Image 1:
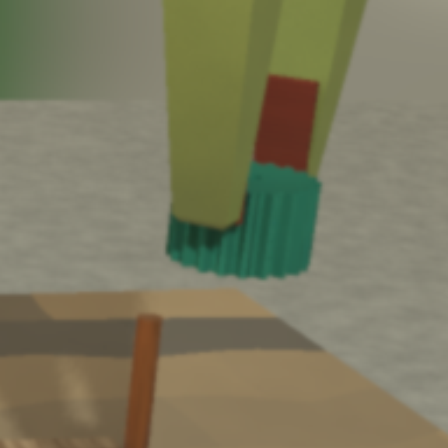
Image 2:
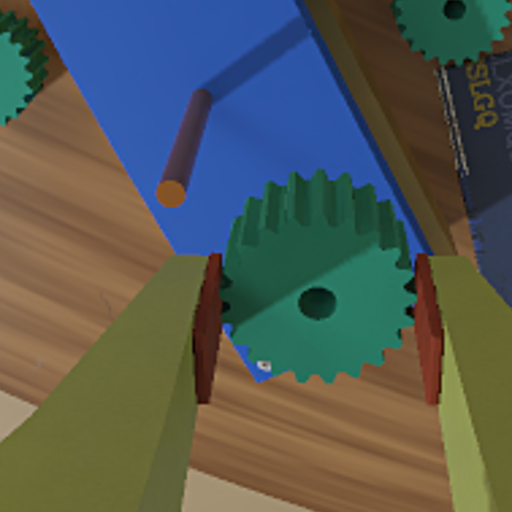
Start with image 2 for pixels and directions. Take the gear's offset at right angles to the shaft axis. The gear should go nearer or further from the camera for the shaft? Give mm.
Nearer, 2.8 mm.
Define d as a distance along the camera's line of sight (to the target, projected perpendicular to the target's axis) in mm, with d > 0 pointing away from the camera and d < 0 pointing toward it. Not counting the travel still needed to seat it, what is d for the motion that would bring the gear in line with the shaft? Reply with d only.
-2.8
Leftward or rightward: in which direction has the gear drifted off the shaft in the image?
Rightward
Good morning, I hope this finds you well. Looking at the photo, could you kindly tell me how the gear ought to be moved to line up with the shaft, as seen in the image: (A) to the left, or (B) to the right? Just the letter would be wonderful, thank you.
A
